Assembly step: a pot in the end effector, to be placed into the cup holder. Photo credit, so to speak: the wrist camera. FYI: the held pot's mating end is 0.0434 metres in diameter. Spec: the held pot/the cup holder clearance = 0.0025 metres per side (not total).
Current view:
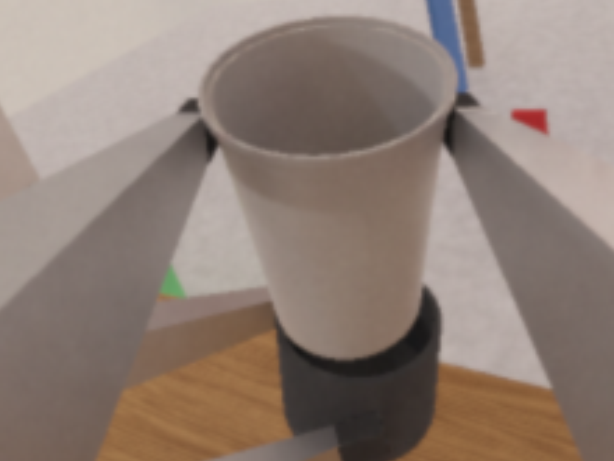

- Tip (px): (347, 293)
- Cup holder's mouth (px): (358, 314)
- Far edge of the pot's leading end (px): (347, 239)
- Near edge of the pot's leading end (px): (348, 358)
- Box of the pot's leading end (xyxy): [275, 239, 420, 358]
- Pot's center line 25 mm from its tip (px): (342, 236)
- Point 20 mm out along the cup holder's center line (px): (358, 266)
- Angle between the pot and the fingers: 70°
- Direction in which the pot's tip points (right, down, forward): [0.06, 0.79, 0.61]
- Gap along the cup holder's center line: 14 mm
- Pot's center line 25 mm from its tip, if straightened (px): (346, 226)
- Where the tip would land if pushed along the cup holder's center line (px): (348, 327)
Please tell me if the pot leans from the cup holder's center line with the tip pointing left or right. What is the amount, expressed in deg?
3° right
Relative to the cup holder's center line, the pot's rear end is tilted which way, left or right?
Left
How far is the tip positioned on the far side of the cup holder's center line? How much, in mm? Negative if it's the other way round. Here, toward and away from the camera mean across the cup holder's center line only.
-6
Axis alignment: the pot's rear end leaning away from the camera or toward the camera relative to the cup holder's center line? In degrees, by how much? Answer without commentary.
9° toward
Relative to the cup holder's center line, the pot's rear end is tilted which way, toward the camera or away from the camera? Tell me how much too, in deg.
9° toward
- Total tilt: 10°
